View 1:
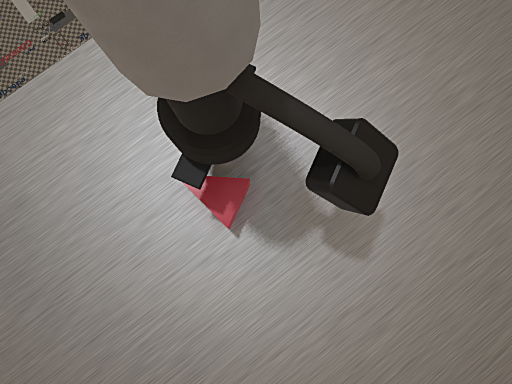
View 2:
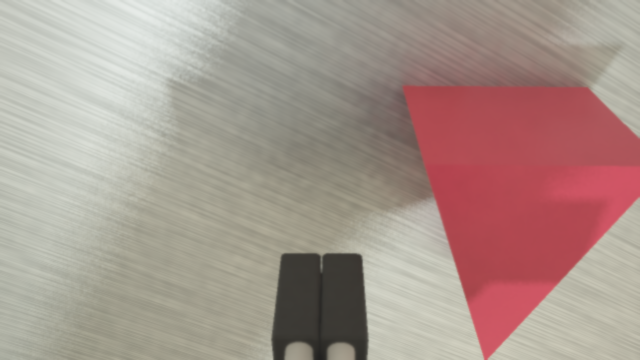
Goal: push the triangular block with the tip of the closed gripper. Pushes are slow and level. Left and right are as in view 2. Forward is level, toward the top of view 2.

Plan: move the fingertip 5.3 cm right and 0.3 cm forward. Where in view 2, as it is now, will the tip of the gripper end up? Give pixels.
(551, 271)

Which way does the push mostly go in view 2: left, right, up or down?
right

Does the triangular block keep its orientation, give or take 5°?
No
